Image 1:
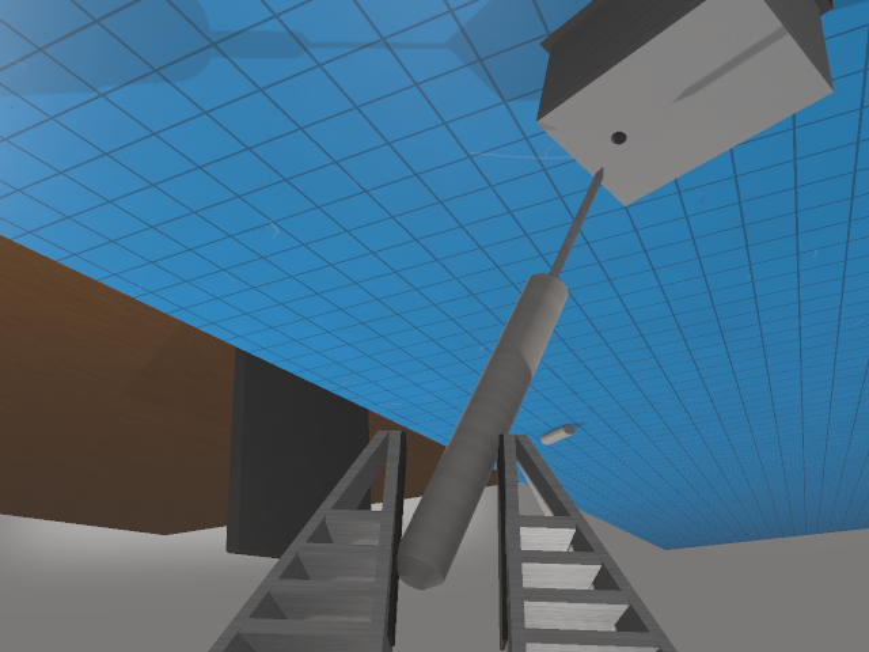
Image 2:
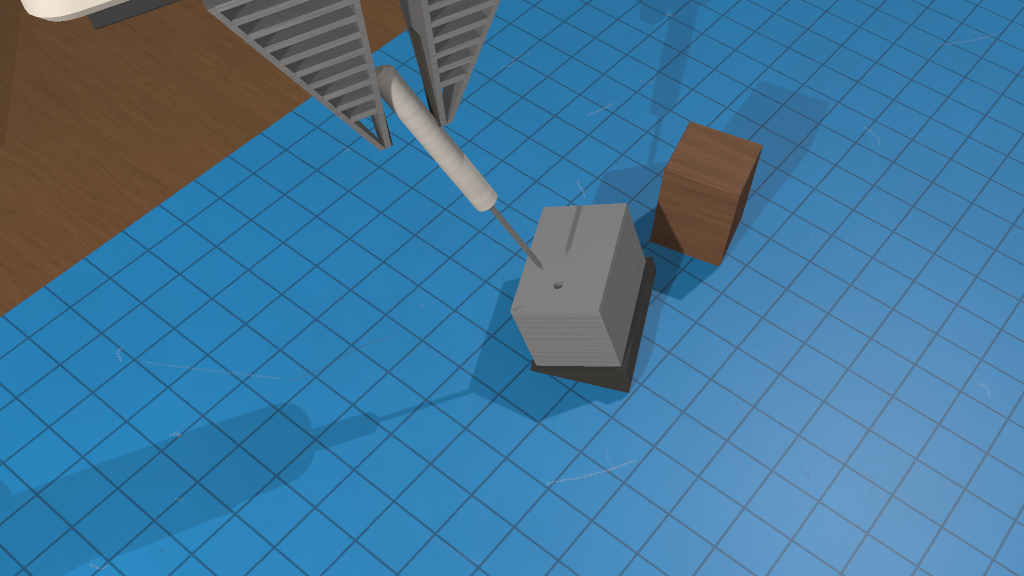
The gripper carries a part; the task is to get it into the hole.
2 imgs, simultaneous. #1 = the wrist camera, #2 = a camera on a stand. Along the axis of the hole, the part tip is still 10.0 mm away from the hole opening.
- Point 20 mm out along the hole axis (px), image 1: (612, 201)
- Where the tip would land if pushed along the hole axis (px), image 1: (606, 137)
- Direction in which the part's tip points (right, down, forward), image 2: [0.48, 0.55, 0.68]
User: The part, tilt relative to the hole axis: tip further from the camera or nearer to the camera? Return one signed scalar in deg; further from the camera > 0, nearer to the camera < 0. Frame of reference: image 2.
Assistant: 1
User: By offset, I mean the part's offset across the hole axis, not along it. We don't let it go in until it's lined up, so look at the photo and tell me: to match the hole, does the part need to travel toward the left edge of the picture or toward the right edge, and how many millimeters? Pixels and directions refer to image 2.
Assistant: Toward the right edge, 2.6 mm
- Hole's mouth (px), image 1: (618, 138)
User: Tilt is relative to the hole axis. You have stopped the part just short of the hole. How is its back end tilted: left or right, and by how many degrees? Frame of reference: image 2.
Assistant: Left, 12°
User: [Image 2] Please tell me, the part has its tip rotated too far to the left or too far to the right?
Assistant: Too far to the right.
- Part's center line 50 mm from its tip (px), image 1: (522, 343)
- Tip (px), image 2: (542, 269)
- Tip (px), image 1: (603, 167)
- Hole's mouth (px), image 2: (558, 285)
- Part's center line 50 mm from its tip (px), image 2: (463, 173)
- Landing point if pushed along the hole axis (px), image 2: (551, 289)
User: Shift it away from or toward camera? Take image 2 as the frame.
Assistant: Away
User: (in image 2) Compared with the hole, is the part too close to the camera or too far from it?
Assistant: Too close
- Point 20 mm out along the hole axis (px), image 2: (540, 244)
